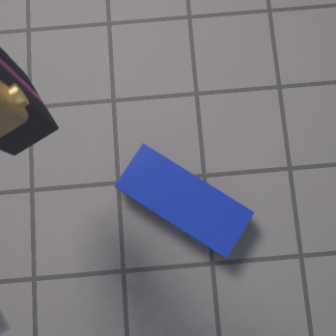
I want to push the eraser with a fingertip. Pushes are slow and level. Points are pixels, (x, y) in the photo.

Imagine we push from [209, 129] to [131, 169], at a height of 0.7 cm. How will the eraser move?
It slides, and turns counterclockwise by about 35° (seen from above).
